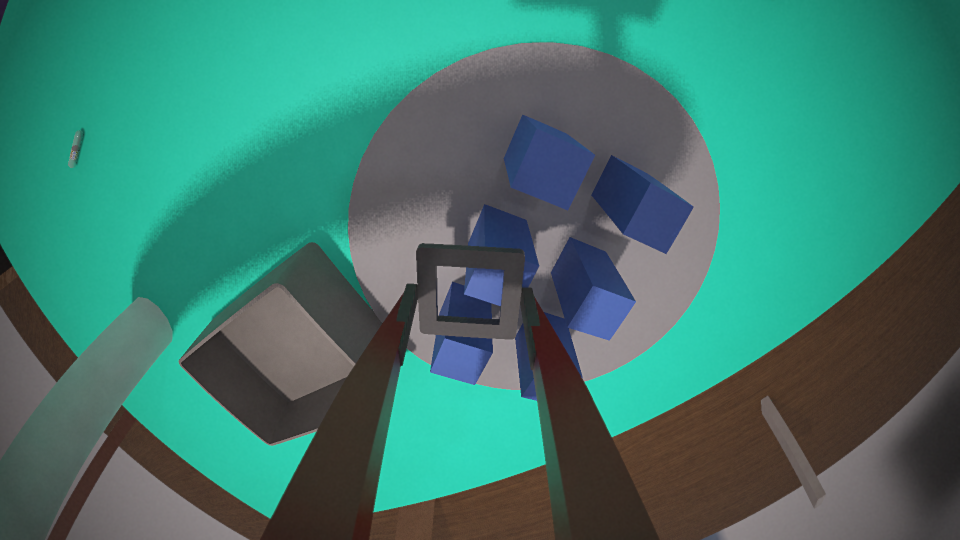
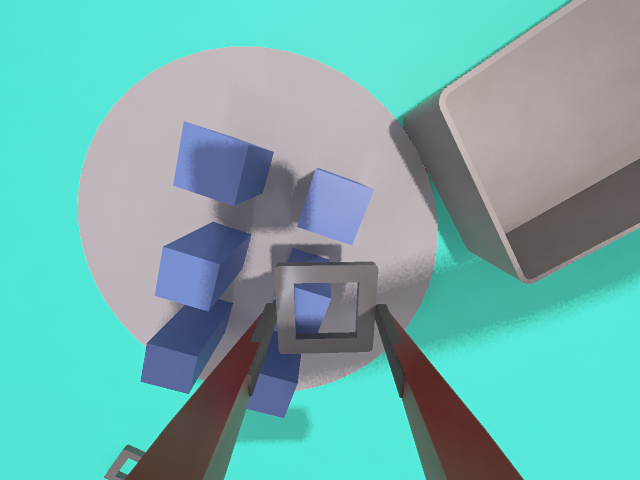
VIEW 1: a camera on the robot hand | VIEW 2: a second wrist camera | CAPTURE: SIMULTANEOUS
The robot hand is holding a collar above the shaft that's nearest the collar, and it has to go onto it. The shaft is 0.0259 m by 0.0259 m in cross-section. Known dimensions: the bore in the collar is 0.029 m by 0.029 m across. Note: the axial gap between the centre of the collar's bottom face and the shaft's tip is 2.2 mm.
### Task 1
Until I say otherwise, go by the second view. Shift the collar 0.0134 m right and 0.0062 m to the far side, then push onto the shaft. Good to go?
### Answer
No. That move goes the wrong way. Swing the collar's back end 2 degrees left, pivoting on its leading end. Turn it 19 degrees clockwise, as seen from its back end. Move the collar 0.0134 m left and 0.0062 m to the far side. Then slide it straight on.
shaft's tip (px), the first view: (501, 280)
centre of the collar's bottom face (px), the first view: (469, 291)
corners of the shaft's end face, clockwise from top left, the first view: (484, 246), (539, 266), (515, 311), (463, 294)
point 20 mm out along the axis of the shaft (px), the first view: (503, 305)
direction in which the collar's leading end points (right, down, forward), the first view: [0.05, -0.48, 0.87]
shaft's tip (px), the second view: (297, 313)
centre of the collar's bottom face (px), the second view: (326, 306)
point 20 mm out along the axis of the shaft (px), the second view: (292, 339)
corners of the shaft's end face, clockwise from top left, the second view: (279, 282), (331, 298), (314, 341), (264, 327)
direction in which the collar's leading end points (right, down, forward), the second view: [-0.04, -0.30, 0.95]
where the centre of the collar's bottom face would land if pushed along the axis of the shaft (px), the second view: (326, 304)
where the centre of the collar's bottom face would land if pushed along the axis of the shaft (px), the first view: (469, 288)
